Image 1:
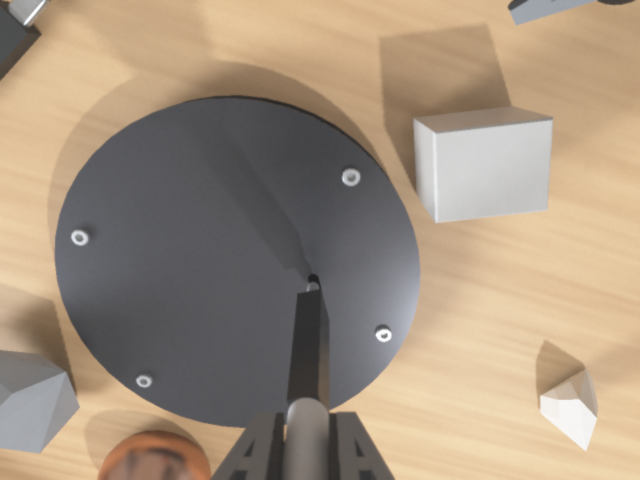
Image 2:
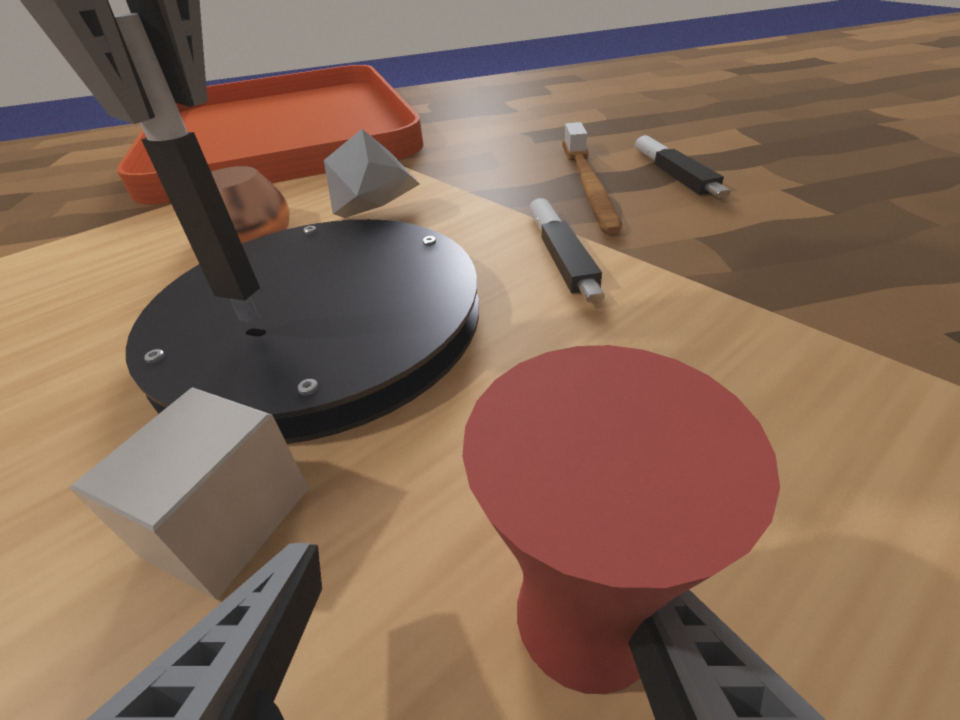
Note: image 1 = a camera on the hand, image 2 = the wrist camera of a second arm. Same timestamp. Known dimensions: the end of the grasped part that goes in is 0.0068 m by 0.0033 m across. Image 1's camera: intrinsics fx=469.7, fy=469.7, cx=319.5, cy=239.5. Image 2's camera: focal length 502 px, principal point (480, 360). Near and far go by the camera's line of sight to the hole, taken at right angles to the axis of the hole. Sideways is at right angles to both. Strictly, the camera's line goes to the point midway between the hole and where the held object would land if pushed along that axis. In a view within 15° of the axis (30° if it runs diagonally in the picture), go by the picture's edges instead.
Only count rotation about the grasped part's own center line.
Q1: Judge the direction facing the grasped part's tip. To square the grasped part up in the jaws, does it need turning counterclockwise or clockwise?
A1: Counterclockwise

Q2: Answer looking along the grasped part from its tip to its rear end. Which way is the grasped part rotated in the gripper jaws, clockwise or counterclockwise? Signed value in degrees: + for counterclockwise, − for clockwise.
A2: -13

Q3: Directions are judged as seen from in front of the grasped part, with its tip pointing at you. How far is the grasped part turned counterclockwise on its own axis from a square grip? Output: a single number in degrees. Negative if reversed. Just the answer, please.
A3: -13
